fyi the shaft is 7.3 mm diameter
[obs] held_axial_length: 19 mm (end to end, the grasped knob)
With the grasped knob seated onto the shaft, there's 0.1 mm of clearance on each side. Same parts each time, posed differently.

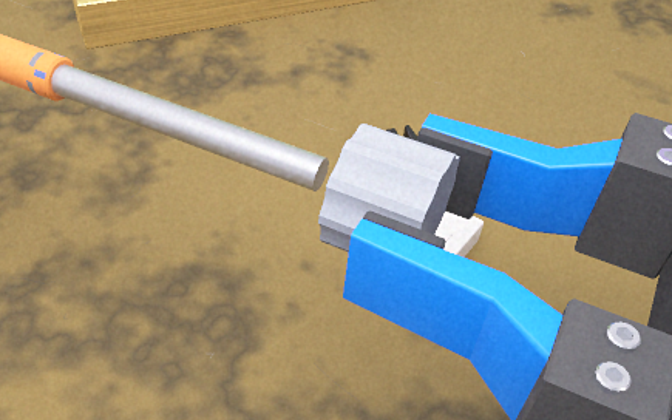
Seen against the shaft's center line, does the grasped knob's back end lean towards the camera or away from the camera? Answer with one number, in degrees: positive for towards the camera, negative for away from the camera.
0

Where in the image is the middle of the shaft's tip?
x=321, y=174

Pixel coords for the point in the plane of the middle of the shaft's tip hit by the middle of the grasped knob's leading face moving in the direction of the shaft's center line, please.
x=321, y=174

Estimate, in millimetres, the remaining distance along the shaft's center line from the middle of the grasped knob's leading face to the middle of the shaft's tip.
5.6 mm

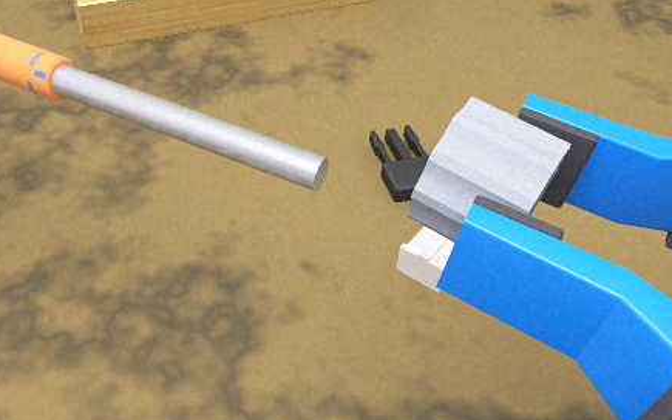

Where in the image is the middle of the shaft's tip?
x=321, y=174

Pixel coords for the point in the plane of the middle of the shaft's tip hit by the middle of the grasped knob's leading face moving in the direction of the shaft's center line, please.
x=334, y=122

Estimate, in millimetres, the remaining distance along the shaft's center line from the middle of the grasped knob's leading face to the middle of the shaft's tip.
22.3 mm

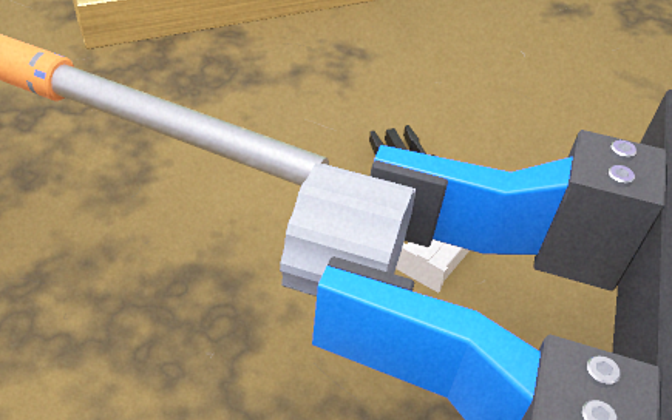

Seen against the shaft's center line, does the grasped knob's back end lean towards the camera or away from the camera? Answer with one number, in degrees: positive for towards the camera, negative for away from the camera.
-5

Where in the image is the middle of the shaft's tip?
x=321, y=174

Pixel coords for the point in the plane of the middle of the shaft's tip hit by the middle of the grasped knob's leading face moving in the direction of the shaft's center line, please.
x=293, y=220

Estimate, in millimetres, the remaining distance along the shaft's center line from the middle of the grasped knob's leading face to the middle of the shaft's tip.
2.1 mm

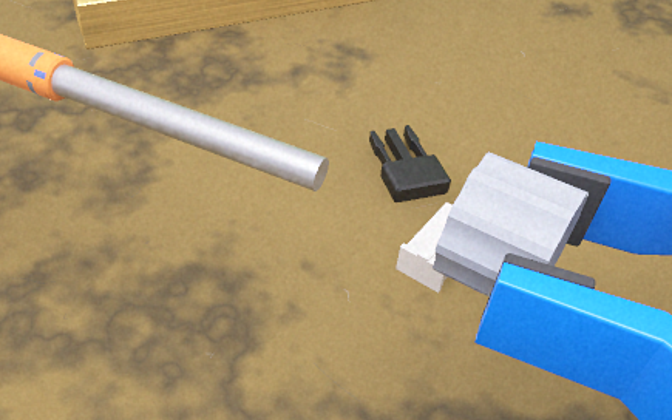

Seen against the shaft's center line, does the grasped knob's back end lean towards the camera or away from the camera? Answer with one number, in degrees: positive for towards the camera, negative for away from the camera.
+5

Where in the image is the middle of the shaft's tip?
x=321, y=174

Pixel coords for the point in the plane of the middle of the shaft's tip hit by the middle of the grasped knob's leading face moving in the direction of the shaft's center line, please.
x=329, y=164

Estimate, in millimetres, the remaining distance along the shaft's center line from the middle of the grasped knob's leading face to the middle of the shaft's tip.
29.2 mm

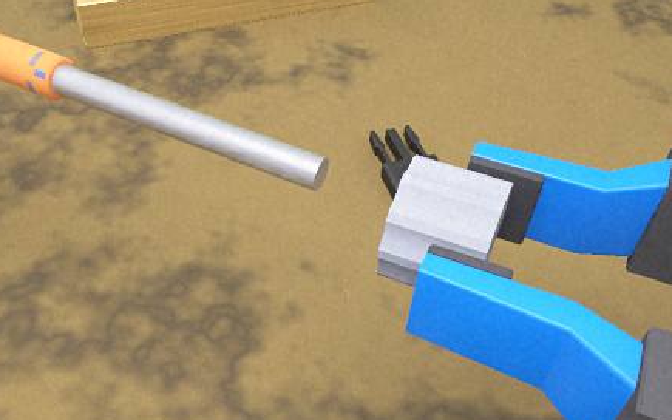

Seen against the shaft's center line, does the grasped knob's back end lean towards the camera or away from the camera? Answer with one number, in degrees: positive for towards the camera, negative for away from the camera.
-1

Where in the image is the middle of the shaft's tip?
x=321, y=174

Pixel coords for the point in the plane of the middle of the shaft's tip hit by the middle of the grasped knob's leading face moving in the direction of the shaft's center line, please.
x=320, y=186

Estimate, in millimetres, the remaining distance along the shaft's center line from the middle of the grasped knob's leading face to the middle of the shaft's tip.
17.5 mm

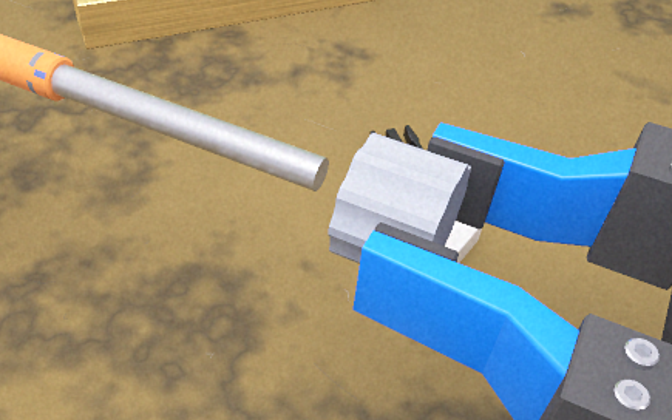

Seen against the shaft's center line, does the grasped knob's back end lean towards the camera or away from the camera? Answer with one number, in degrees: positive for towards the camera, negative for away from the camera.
0

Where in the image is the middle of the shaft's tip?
x=321, y=174

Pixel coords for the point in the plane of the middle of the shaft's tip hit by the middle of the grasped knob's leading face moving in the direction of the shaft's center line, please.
x=317, y=179

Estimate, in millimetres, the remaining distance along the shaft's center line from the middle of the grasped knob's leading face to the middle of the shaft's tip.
8.5 mm
